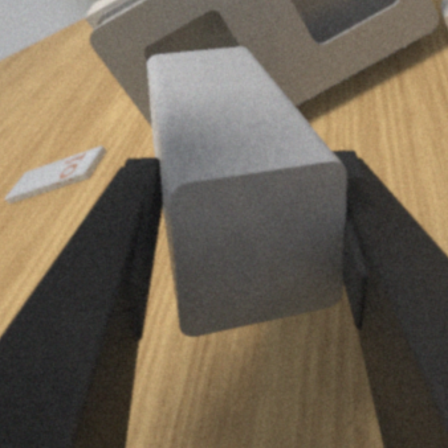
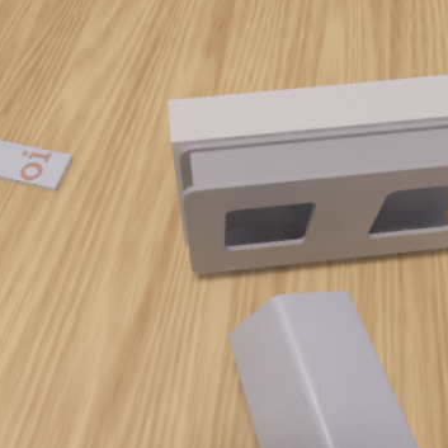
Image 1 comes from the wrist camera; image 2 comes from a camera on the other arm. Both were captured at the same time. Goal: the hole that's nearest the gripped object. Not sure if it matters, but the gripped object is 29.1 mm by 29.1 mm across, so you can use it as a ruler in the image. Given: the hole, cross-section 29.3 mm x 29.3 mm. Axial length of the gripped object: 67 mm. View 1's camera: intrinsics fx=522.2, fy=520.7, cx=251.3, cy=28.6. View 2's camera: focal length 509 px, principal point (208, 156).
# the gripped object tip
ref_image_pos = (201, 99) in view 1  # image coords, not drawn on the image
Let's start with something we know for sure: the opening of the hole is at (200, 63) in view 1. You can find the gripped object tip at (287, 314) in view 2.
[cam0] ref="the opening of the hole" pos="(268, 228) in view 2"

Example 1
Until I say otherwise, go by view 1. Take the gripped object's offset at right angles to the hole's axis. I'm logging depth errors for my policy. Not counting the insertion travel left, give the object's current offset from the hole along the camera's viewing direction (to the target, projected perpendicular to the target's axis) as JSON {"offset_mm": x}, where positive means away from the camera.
{"offset_mm": -1.6}

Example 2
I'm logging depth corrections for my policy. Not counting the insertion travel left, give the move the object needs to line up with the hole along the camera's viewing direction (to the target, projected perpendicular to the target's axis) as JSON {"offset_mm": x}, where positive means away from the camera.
{"offset_mm": 1.6}

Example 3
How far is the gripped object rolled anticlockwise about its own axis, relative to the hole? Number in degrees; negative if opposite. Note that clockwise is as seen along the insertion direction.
-28.7

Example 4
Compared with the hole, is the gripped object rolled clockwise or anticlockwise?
Clockwise

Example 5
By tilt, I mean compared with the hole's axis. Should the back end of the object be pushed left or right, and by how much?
Left, 7.8°

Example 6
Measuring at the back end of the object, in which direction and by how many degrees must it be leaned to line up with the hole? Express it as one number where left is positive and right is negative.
+7.8°

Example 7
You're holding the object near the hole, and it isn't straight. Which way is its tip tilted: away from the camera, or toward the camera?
away

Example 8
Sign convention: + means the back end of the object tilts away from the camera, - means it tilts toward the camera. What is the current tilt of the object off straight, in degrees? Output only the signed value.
-4.6
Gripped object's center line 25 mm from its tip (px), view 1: (217, 137)
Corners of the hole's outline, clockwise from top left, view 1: (140, 50), (215, 6), (258, 75), (186, 115)
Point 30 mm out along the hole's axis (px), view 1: (202, 104)
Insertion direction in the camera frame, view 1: [-0.11, -0.33, 0.94]
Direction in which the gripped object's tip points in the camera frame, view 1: [-0.24, -0.25, 0.94]
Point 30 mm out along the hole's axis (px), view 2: (284, 316)
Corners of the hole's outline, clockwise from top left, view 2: (225, 211), (317, 201), (305, 243), (224, 251)
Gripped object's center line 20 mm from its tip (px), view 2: (312, 382)
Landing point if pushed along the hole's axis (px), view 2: (270, 226)
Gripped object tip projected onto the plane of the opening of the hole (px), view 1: (200, 58)

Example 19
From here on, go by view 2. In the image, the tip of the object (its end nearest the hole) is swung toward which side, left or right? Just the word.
left

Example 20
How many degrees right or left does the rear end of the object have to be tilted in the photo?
9.0° left.
